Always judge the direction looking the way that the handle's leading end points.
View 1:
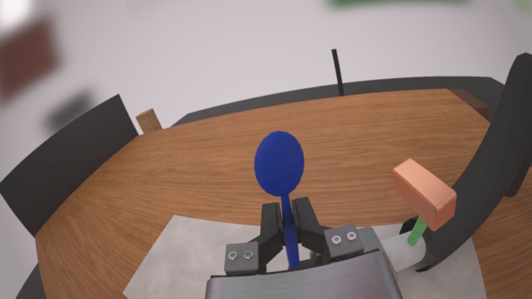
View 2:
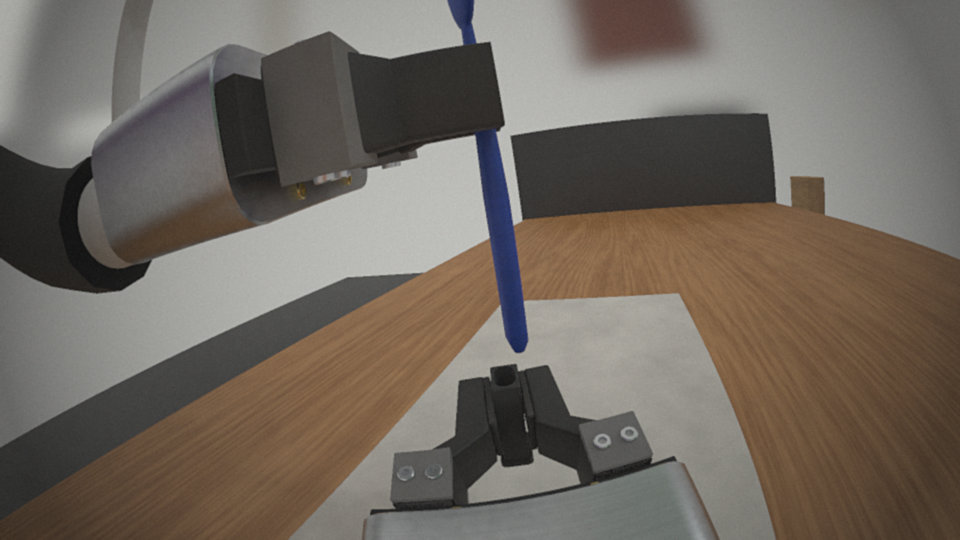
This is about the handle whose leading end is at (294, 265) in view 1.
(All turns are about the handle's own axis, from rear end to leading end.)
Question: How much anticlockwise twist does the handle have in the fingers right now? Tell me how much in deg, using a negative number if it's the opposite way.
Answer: +13.9
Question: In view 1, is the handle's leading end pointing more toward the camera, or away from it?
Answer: away
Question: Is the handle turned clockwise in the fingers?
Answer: no
